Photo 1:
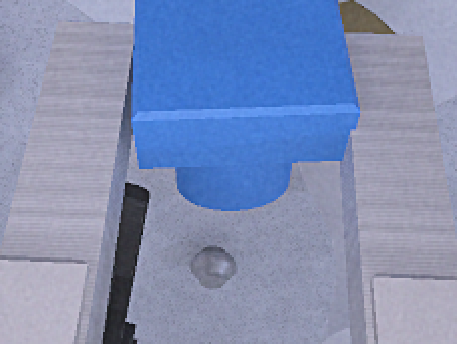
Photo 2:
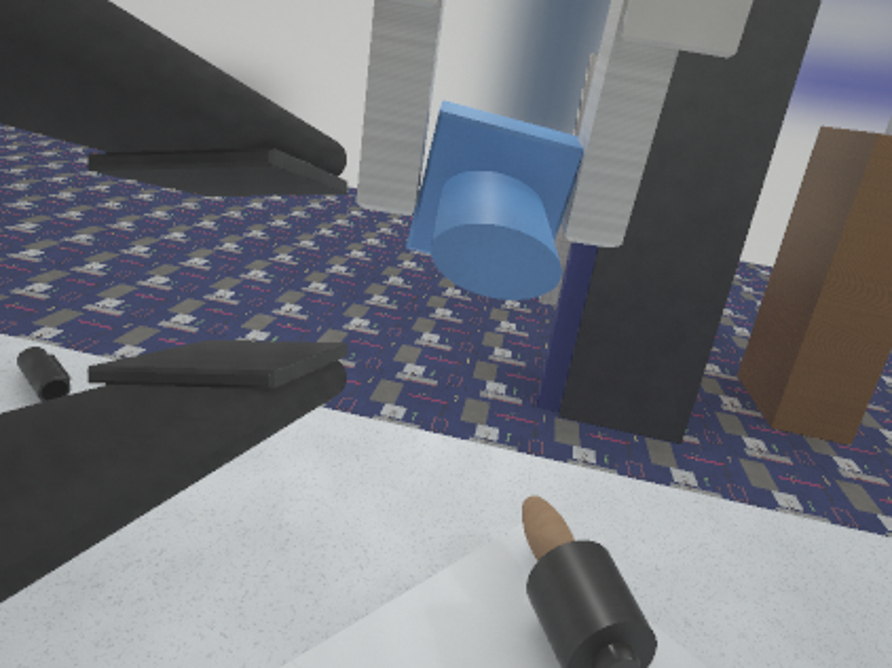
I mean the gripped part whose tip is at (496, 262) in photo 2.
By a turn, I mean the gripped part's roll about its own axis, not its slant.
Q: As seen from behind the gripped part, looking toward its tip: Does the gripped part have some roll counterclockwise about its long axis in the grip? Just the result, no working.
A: yes
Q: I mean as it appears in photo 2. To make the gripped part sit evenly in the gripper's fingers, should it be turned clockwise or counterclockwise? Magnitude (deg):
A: counterclockwise, 6°
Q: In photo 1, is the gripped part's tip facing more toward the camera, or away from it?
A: away
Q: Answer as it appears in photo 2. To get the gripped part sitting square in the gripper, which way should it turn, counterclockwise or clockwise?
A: counterclockwise
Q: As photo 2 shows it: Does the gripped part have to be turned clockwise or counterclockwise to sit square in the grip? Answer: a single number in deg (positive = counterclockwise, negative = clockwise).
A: 6
